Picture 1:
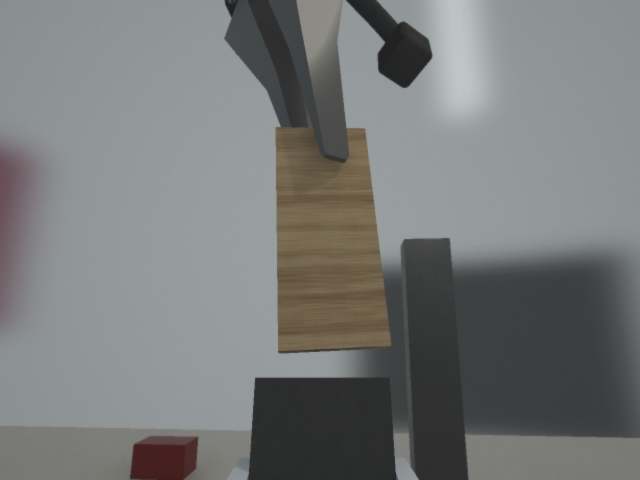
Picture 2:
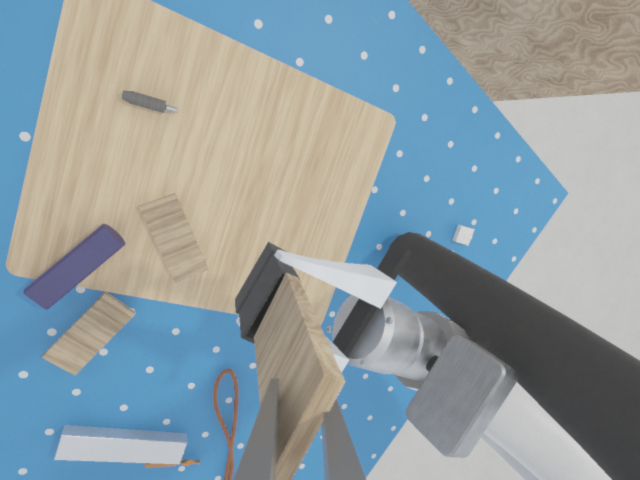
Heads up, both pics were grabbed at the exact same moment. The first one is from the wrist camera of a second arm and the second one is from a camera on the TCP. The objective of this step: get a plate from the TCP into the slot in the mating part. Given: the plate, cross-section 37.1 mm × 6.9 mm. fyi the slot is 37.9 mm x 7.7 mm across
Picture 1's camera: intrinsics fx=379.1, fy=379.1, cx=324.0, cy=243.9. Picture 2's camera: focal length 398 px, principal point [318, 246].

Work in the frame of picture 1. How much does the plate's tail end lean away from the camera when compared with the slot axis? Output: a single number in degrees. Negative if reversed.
-1
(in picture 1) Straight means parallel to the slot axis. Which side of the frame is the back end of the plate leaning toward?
Left
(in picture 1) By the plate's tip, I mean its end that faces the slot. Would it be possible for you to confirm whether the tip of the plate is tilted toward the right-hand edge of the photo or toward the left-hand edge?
It is tilted toward the right-hand edge.
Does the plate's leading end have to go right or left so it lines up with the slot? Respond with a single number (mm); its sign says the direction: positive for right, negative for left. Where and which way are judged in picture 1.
-4.0
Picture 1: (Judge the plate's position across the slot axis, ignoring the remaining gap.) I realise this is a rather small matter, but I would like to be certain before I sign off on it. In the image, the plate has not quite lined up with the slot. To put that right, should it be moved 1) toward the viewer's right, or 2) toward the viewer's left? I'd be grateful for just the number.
2
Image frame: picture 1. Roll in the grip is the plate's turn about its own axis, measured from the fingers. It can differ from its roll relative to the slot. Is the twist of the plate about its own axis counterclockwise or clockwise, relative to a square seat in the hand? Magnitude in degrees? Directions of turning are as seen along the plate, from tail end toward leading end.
26° clockwise
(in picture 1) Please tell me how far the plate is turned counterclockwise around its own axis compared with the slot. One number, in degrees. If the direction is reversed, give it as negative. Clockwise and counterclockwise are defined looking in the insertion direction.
5
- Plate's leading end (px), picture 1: [334, 349]
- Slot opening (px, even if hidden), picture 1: [322, 378]
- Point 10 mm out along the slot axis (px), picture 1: [322, 346]
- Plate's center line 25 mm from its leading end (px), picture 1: [329, 277]
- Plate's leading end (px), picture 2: [276, 307]
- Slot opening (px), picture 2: [270, 308]
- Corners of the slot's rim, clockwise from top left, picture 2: [282, 273], [295, 280], [258, 342], [245, 336]
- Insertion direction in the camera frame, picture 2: [-0.22, -0.20, 0.95]
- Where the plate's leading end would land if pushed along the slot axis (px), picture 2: [274, 301]
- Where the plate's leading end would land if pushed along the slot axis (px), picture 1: [334, 378]
